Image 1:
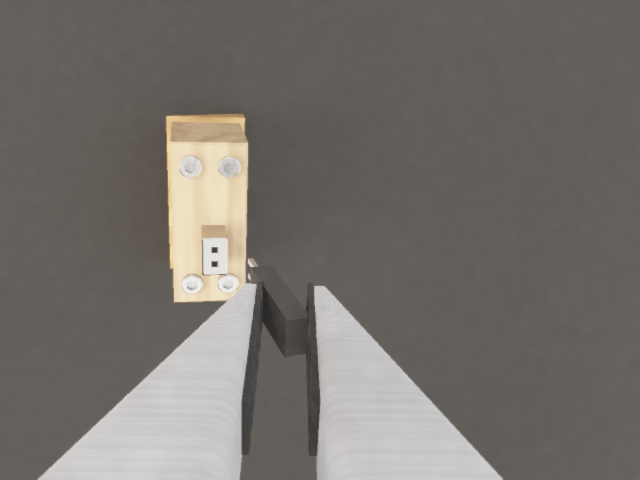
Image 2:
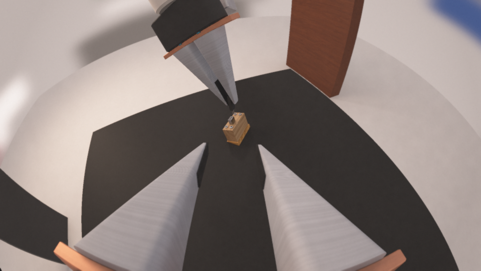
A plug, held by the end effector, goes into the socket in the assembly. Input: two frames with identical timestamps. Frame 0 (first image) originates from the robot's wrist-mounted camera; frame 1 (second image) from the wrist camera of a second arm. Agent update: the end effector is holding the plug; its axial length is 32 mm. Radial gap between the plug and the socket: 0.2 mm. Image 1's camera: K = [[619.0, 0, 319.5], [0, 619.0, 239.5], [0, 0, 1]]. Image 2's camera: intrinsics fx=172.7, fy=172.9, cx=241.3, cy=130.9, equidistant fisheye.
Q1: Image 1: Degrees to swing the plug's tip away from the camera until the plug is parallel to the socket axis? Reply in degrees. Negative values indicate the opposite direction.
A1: 1
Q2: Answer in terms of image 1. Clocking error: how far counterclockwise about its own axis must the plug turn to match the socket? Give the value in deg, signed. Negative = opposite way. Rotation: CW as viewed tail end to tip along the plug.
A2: -1
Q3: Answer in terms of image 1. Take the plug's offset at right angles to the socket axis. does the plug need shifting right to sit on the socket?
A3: no
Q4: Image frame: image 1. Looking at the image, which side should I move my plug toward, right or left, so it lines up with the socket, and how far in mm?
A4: Left, 7.5 mm
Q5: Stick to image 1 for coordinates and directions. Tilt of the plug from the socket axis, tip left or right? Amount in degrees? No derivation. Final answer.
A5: left, 10°
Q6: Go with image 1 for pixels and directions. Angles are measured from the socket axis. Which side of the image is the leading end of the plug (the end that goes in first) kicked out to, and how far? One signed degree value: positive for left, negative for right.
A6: 10°
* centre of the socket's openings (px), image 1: (214, 257)
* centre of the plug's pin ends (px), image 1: (250, 267)
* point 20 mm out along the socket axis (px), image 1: (219, 296)
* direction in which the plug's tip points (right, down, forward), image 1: [-0.36, -0.35, 0.86]
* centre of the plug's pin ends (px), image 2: (233, 113)
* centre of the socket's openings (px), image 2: (230, 118)
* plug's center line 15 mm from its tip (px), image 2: (231, 105)
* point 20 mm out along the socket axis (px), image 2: (226, 107)
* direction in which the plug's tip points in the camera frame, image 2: [0.13, 0.71, 0.69]
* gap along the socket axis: 7.8 mm
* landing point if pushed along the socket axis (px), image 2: (235, 117)
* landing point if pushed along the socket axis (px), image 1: (247, 254)
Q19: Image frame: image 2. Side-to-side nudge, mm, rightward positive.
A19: -6.1 mm
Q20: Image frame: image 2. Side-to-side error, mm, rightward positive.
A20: 6.1 mm
